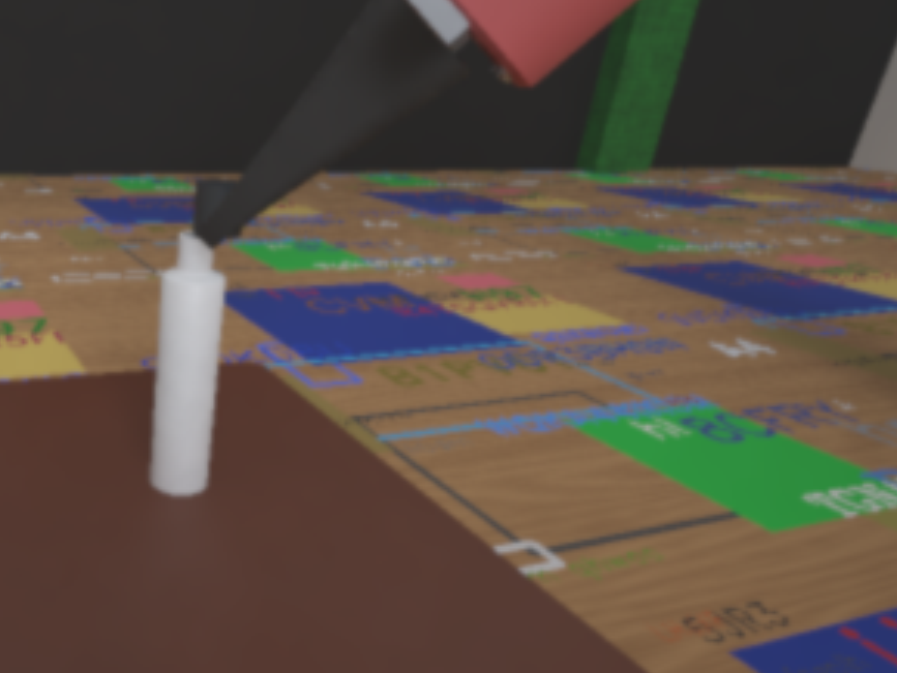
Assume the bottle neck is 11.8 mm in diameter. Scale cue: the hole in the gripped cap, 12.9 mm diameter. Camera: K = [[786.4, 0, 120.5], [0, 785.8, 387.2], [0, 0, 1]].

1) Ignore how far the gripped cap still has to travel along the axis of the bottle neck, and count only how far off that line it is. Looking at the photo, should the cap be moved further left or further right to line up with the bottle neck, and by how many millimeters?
Further left, 6.7 mm

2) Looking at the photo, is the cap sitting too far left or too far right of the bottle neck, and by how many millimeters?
Too far right, 6.7 mm
